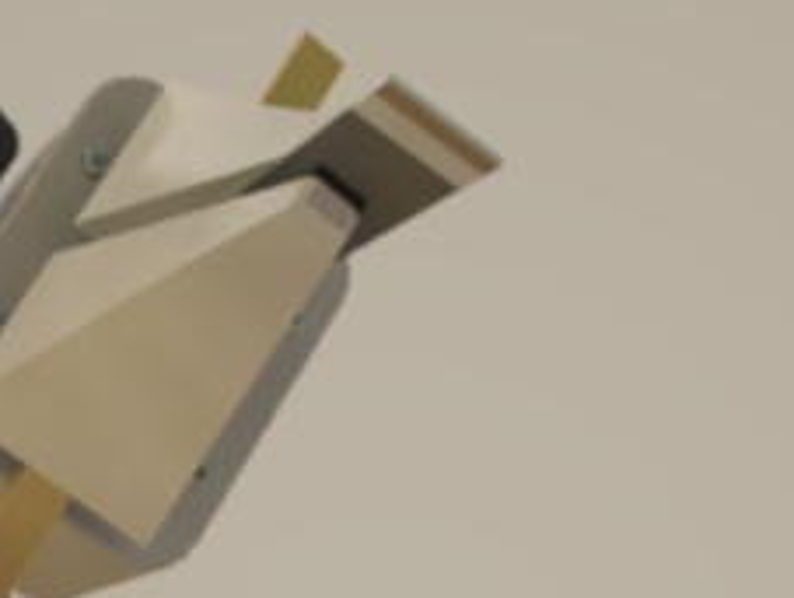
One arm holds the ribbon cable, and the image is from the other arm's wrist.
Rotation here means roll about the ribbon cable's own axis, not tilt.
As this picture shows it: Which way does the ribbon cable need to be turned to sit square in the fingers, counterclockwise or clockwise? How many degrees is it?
clockwise, 5 degrees

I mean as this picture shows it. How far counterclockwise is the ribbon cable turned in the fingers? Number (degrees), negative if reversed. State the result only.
5

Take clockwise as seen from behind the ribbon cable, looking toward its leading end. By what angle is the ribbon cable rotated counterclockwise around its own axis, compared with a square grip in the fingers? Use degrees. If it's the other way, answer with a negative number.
-5
